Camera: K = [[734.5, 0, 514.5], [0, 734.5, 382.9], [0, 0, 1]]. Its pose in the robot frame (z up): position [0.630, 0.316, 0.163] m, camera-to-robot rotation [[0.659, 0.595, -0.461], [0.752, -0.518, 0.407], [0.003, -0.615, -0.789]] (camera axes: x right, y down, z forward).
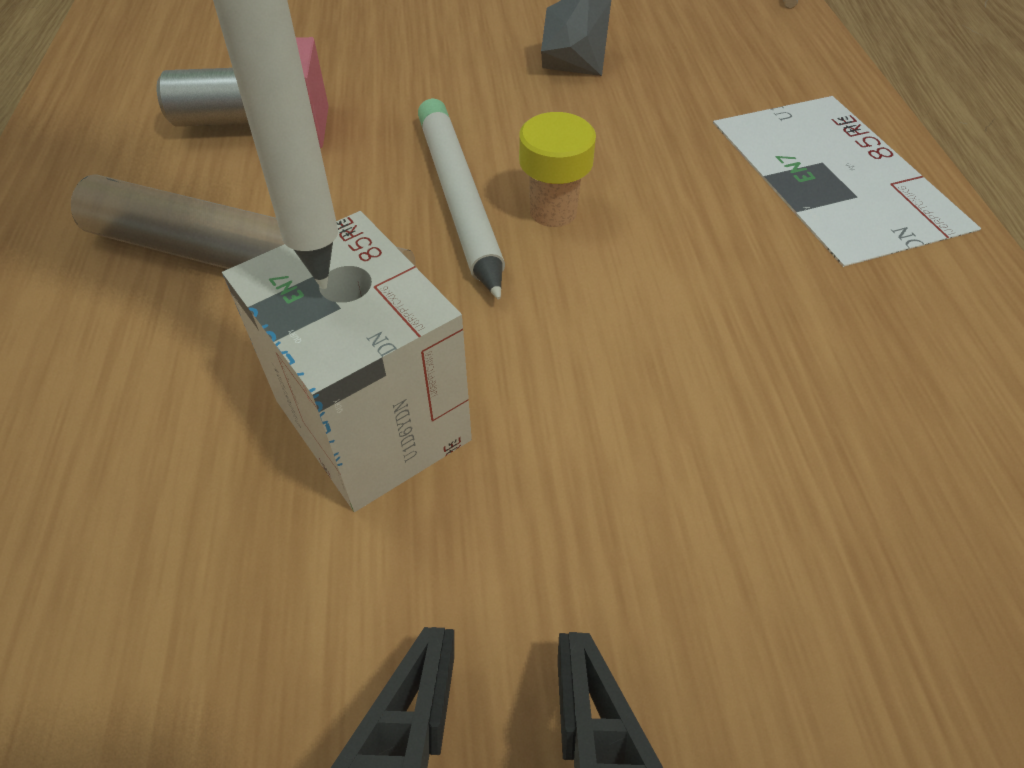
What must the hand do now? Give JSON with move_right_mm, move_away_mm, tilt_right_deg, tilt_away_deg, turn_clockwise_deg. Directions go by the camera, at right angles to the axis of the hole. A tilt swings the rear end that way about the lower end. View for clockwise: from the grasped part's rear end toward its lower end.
{"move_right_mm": 4.6, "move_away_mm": 3.7, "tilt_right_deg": -1, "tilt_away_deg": -6, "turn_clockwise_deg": 0}

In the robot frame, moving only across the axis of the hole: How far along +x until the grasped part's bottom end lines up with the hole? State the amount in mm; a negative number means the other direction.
-1.6

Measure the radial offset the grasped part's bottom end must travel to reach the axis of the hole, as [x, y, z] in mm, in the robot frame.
[-1.6, 5.6, 0.0]

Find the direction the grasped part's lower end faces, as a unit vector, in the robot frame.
[0.08, -0.05, -1.00]
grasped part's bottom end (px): (324, 287)
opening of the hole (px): (345, 283)
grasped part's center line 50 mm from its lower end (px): (262, 47)
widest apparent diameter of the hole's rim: 53 px
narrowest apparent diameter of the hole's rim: 36 px
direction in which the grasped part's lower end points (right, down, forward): [0.01, 0.69, 0.73]
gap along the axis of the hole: 3.7 mm
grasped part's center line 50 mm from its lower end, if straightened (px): (260, 61)
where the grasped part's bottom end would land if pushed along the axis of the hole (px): (327, 299)
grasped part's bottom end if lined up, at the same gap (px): (342, 271)
